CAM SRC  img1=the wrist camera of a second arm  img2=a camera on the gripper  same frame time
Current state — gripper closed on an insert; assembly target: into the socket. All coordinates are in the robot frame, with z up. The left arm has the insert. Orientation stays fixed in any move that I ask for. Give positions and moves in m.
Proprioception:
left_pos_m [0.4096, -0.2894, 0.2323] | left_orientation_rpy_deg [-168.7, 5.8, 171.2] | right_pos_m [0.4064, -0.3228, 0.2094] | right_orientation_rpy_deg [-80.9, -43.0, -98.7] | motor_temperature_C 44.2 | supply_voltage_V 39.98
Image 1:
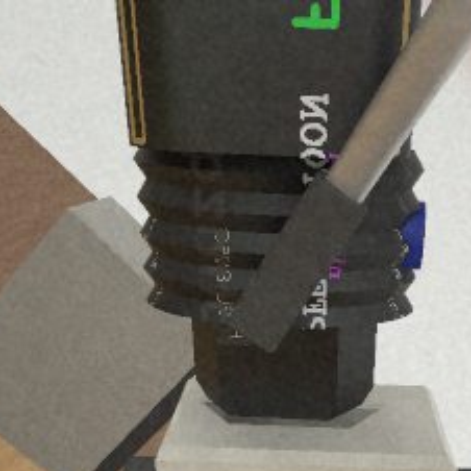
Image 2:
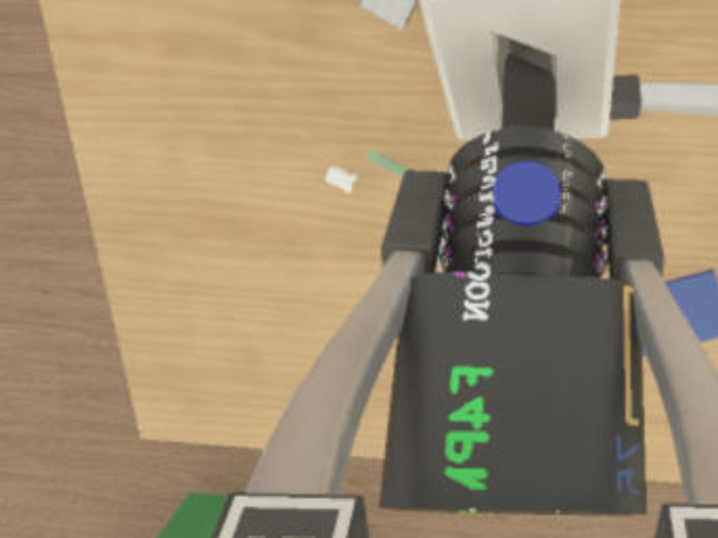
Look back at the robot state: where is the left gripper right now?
[0.4096, -0.2894, 0.2323]
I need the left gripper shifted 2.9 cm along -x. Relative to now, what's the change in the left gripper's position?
[-0.0290, 0.0000, 0.0000]
